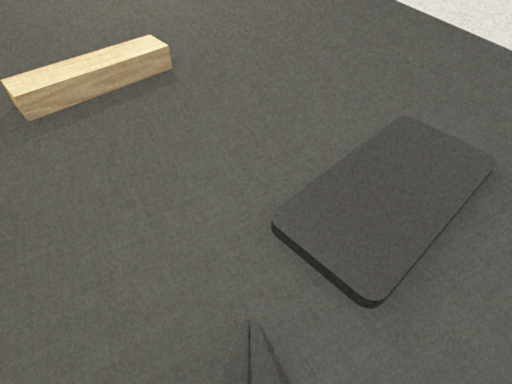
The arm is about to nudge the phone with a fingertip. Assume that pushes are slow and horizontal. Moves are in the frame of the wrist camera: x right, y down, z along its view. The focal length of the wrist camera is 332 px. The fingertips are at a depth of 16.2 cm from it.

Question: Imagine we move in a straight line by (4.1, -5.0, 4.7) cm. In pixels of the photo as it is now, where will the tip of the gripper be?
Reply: (315, 214)

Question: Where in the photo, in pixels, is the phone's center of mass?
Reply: (391, 190)

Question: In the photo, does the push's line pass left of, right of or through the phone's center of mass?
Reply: Left of it

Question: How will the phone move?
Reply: It slides, and turns clockwise by about 10° (seen from above).

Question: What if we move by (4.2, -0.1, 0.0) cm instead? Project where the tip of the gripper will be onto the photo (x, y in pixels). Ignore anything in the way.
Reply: (335, 320)

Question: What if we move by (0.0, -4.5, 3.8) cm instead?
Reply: (250, 223)
